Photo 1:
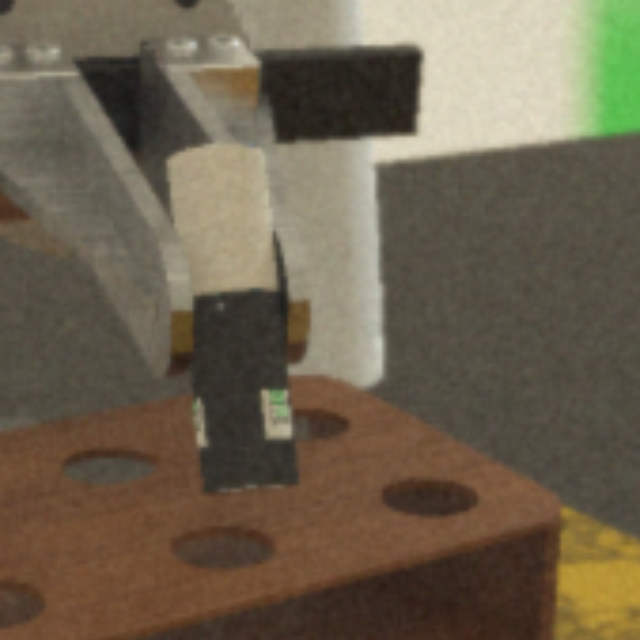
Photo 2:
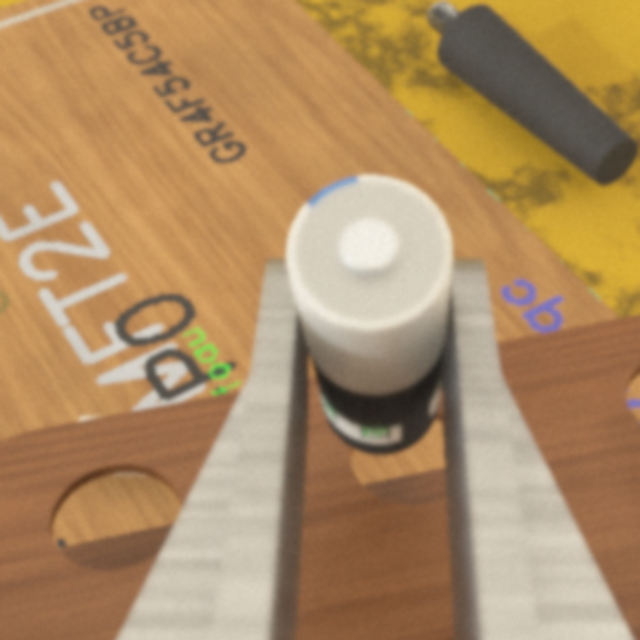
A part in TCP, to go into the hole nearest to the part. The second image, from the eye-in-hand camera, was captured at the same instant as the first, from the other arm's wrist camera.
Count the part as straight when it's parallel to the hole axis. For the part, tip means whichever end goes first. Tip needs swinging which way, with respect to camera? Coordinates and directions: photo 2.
Toward the camera.

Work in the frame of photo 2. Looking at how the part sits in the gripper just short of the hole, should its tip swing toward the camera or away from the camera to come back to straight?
Its tip should swing 27° toward the camera.

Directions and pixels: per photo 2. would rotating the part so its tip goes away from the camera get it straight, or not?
no

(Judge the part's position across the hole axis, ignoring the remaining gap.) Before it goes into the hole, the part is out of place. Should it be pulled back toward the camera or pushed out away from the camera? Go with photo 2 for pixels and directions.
Pulled back

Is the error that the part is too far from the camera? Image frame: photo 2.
Yes

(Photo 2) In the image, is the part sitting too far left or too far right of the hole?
Left
